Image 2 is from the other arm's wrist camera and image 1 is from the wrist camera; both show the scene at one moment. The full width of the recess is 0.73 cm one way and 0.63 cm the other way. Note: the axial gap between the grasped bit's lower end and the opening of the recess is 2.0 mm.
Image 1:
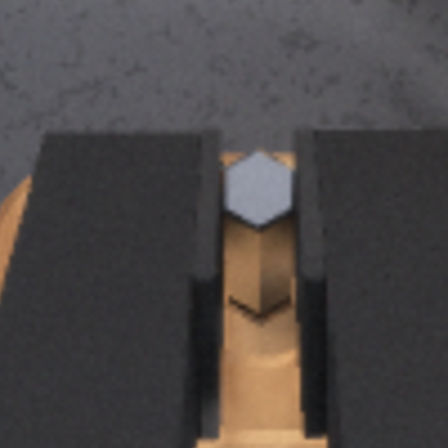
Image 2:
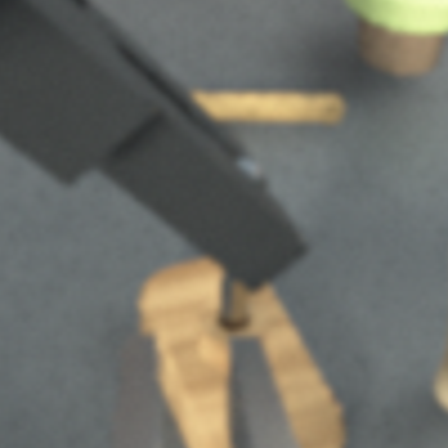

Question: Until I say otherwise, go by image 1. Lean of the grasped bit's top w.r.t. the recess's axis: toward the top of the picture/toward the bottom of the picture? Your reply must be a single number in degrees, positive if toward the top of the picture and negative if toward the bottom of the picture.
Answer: 0.0
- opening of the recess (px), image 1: (259, 282)
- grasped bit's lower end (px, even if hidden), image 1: (259, 279)
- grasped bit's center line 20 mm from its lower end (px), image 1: (259, 238)
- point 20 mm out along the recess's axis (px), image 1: (259, 241)
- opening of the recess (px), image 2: (233, 318)
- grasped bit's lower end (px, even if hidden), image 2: (233, 312)
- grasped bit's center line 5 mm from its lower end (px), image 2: (234, 296)
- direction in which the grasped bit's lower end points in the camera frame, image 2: [0.02, 0.63, 0.78]
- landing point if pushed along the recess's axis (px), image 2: (233, 319)
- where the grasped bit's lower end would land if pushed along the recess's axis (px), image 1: (259, 283)
